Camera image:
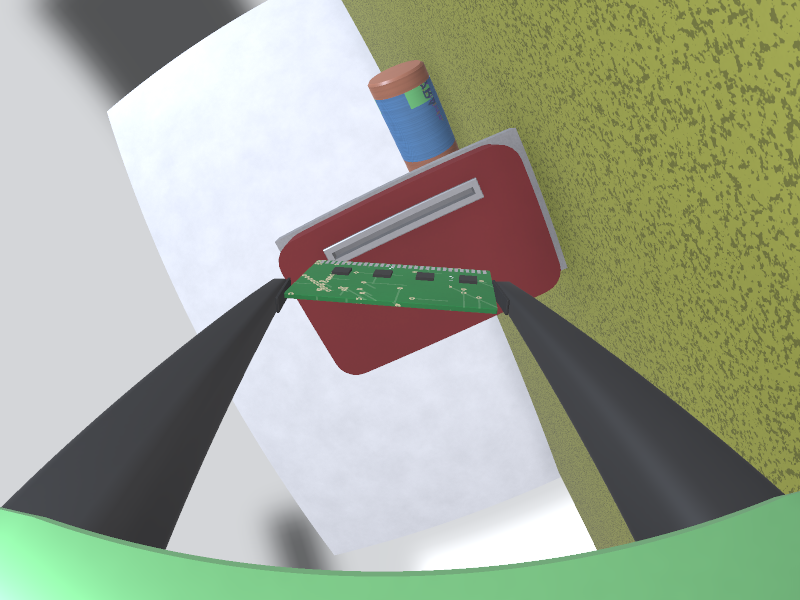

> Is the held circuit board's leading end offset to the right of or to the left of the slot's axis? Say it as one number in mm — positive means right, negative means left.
-1.5
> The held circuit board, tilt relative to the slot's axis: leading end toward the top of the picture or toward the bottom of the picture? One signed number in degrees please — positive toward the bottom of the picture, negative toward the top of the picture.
-1.1
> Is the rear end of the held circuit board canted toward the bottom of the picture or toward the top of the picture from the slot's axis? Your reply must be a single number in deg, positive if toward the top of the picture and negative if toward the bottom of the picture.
-1.1
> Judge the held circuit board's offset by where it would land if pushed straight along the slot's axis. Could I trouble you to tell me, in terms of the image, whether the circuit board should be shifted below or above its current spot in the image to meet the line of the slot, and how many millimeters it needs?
Above, 11.0 mm
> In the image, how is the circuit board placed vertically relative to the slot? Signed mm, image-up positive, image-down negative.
-11.0 mm
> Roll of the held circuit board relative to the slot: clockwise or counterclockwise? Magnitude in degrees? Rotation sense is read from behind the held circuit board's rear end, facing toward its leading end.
26.9° clockwise
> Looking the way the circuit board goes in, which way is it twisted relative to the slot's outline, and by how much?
Clockwise, 26.9°
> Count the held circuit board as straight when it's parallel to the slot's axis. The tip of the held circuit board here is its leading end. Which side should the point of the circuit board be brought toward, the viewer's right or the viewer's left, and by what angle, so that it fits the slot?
The viewer's left, 9.7°
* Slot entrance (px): (403, 223)
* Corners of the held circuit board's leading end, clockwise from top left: (320, 259), (486, 270), (486, 274), (321, 263)
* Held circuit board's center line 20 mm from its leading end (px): (394, 286)
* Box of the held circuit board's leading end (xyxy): [320, 259, 486, 274]
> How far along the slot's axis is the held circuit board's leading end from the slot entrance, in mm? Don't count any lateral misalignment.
Can't tell exactly when looking along the axis: about 16 to 34 mm. A look from the side would help.
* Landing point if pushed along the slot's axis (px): (399, 249)
